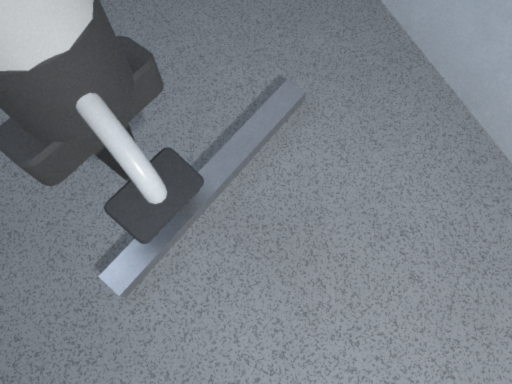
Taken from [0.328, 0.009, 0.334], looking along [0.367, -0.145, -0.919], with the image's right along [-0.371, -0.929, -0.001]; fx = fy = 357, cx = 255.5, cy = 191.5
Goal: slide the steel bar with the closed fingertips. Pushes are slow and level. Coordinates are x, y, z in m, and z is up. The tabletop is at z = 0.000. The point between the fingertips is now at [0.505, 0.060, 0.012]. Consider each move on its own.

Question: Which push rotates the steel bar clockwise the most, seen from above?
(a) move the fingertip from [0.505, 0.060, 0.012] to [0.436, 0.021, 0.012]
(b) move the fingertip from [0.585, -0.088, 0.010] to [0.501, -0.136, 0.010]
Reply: (b)
